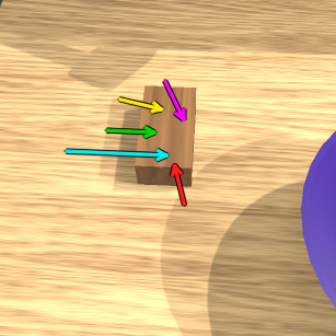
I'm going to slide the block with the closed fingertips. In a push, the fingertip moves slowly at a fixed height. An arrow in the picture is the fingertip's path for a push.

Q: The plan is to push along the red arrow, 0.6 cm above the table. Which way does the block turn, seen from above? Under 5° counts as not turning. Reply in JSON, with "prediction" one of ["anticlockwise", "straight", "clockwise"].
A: {"prediction": "straight"}
